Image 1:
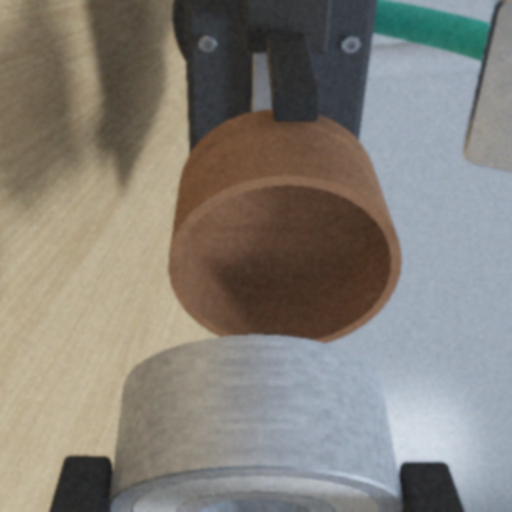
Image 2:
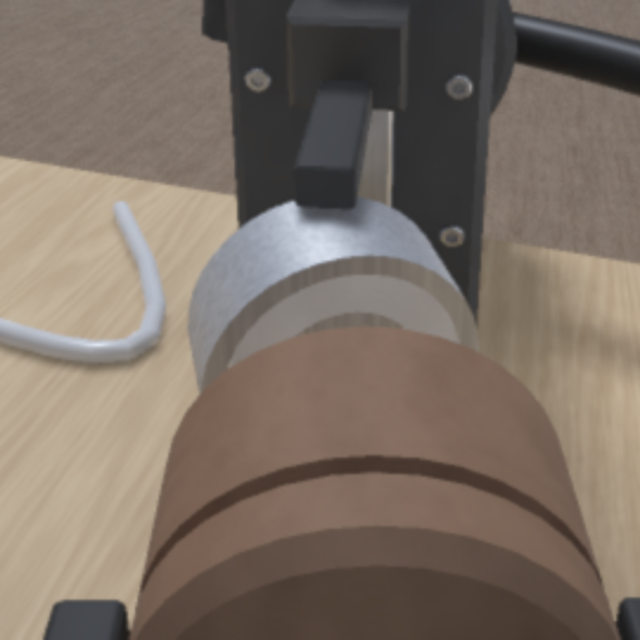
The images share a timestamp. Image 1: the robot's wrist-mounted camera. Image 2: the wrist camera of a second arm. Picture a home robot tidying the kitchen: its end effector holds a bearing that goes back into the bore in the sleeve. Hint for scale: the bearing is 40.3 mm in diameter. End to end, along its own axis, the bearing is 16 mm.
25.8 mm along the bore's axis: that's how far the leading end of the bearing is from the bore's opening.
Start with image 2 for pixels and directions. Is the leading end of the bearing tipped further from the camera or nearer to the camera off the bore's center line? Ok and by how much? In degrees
1° further
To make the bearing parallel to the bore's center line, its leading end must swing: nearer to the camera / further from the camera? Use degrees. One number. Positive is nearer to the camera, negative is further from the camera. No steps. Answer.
1
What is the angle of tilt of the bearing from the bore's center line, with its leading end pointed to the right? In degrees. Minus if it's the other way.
14
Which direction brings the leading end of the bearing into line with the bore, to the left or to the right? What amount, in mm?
2 mm right
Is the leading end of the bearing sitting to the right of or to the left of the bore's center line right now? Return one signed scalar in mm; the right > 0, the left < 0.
-2
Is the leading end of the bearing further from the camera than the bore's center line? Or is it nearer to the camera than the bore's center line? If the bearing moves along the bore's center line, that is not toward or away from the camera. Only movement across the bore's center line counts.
further
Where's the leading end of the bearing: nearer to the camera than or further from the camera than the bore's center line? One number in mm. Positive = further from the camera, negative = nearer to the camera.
7
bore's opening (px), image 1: [284, 271]
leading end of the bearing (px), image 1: [252, 395]
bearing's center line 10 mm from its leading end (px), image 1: [253, 464]
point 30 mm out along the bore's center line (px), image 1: [297, 412]
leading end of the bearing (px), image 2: [344, 377]
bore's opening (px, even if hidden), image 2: [364, 489]
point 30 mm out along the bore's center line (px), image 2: [357, 320]
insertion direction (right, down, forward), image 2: [0.00, 0.38, -0.92]
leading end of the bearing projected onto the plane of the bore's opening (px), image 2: [347, 532]
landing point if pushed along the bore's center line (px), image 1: [249, 278]
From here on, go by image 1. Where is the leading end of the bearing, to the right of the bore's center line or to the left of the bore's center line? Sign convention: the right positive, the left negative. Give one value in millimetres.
-7
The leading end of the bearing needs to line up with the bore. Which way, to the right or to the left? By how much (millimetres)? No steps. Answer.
7 mm right
